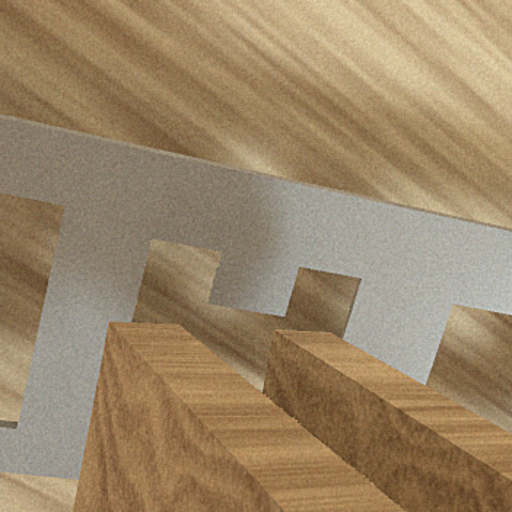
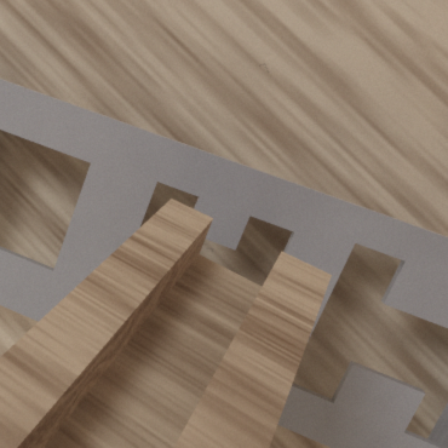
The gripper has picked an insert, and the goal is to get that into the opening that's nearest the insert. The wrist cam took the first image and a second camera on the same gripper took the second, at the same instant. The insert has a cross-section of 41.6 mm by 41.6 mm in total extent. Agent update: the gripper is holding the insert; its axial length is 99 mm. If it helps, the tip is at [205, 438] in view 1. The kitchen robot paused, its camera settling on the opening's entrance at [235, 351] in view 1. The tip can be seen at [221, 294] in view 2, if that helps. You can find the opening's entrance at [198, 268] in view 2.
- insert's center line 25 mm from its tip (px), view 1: [254, 492]
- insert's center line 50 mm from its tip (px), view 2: [140, 417]
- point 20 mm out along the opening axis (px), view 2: [200, 292]
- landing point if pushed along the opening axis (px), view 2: [216, 262]
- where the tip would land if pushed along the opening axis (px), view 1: [211, 364]
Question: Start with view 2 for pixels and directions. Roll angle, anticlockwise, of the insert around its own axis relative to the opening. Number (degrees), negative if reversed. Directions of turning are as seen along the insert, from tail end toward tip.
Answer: +1
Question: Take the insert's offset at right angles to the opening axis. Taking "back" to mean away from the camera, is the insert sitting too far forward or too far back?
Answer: too far forward
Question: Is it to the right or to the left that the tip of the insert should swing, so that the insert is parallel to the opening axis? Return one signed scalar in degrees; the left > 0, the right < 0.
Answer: +22
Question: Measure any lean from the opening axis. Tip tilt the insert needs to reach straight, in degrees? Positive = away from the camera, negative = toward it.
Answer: +8°
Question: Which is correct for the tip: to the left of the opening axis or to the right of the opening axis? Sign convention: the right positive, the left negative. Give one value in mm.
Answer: +5.5
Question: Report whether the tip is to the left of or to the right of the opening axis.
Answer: right
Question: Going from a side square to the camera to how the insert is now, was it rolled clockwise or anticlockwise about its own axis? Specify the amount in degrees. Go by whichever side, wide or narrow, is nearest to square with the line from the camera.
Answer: anticlockwise, 7 deg
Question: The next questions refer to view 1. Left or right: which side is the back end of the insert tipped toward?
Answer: Right
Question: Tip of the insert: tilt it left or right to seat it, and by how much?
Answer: Right by 19°
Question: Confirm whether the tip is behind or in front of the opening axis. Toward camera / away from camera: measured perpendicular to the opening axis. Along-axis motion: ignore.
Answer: behind
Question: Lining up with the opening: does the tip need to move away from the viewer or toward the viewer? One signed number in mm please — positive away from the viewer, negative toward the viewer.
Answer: -3.1
